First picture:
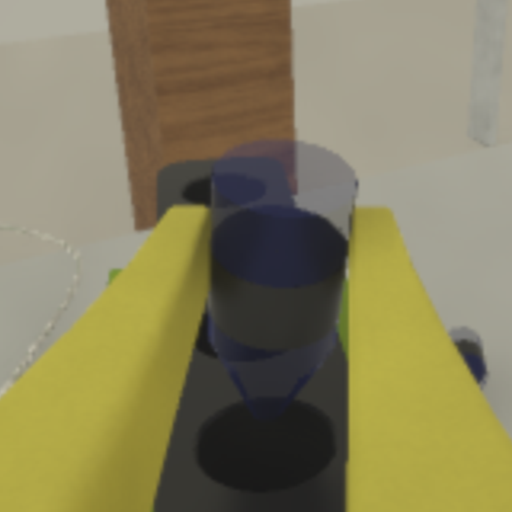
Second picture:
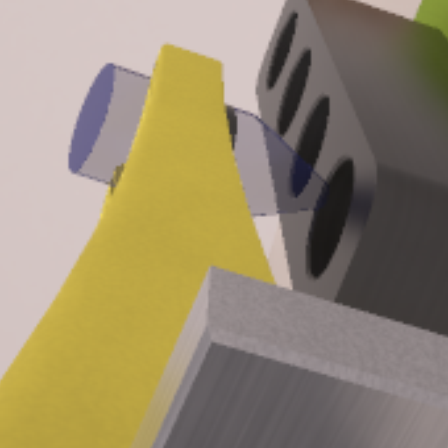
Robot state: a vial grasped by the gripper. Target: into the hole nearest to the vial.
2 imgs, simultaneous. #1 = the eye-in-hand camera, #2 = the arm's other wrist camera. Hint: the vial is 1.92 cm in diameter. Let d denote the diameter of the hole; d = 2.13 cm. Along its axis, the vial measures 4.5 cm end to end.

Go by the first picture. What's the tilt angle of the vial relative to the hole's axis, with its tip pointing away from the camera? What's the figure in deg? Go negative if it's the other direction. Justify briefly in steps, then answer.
Tip at (266,410)
30 mm back along its center line: (278,263)
If it were straight, that would be at (256,245)
The difference has a component of 16.2 px toward the camera
At about 3.24 px/mm, that's 16.2 / 3.24 = 5.0 mm
Its tail end leans asin(5.0 / 30) = 10° that way, so its tip points away from the camera
Answer: 10
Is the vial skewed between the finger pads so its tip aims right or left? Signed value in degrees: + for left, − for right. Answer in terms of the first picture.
7
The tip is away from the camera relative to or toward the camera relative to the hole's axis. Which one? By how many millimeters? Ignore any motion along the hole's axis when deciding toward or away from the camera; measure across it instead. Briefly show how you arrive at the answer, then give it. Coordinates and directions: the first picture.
The first picture: tip at (266,410), hole at (266,440)
The second picture: tip at (322,195), hole at (328,216)
Let g be the gap along the axis, d the offset away from the first picture's camera, and s the offset to the right in the first picture
s ≈ 0.3 mm
In the first picture it looks 4.8 mm out along the axis: 0.77 g + 0.64 d = 4.8
In the second picture it looks 2.1 mm out along the axis: 0.97 g + 0.23 d - 0.11 s = 2.1
Solving: g = 0.6 mm, d = 6.8 mm
Answer: 6.8 mm away
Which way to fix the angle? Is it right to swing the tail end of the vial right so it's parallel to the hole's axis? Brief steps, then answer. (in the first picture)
Tip at (266,410)
30 mm back along its center line: (278,263)
If it were straight, that would be at (256,245)
The difference has a component of 20.1 px right
At about 7.01 px/mm, that's 20.1 / 7.01 = 2.9 mm
Its tail end leans asin(2.9 / 30) = 6° that way, so its tip points left
Answer: No
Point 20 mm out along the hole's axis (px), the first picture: (259,332)
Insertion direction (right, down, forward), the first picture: [0.00, 0.88, 0.47]
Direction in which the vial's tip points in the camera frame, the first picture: [-0.12, 0.80, 0.60]
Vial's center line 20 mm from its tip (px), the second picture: (223,162)
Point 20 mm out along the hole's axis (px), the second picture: (220,182)
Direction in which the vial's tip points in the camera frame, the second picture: [0.88, 0.35, 0.33]
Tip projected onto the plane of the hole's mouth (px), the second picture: (325,196)
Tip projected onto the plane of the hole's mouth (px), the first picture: (266,413)
